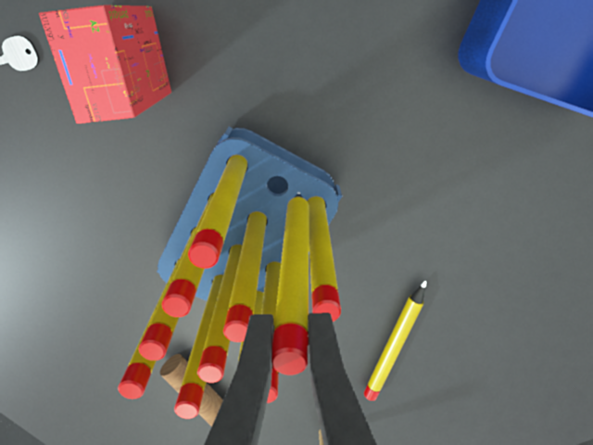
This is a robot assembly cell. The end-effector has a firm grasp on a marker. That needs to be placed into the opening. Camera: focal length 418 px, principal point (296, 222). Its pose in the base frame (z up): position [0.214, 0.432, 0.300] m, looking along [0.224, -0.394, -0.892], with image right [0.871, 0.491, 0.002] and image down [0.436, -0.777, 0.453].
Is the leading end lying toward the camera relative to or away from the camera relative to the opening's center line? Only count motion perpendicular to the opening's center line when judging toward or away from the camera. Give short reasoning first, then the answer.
Leading end at (298, 193), opening at (277, 186)
Gap along the axis ≈ 20.8 mm
Pushed straight in, it lands at (298, 181)
Its miss has a component of 5.8 px toward the camera
Scale that way ≈ 1.35 px/mm
Offset = 5.8 / 1.35 = 4.3 mm
Final answer: Toward
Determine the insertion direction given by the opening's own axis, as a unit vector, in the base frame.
[0.00, 0.00, -1.00]
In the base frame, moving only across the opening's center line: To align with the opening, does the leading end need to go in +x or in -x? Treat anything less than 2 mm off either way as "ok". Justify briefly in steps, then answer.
Move right ≈ -14.5 mm, along [0.89, 0.45, 0.00]
Move away from the camera ≈ 4.3 mm, along [0.45, -0.89, 0.00]
x: -14.5 × 0.89 + 4.3 × 0.45 = -11.0 mm
Final answer: -x
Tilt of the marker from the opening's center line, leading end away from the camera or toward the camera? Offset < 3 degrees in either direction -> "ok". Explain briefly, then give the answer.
If it were straight, the marker would be seen about 23° from end-on
It's seen about 25° from end-on
Its back end leans 25 - 23 = 2° away from the camera, so its leading end points toward the camera
Final answer: ok
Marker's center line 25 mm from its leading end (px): (297, 210)
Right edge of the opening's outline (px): (288, 186)
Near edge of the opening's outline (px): (277, 175)
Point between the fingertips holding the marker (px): (290, 323)
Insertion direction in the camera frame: [0.00, -0.45, 0.89]
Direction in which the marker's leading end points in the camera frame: [0.03, -0.48, 0.88]
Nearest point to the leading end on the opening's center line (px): (276, 198)
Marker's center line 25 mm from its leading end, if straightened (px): (299, 209)
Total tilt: 2 degrees
